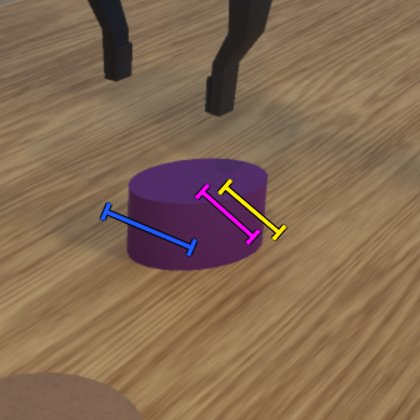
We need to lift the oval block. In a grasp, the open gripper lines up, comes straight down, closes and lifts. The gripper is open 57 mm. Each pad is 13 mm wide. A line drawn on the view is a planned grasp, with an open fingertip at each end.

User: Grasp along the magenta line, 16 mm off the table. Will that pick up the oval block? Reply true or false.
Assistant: true
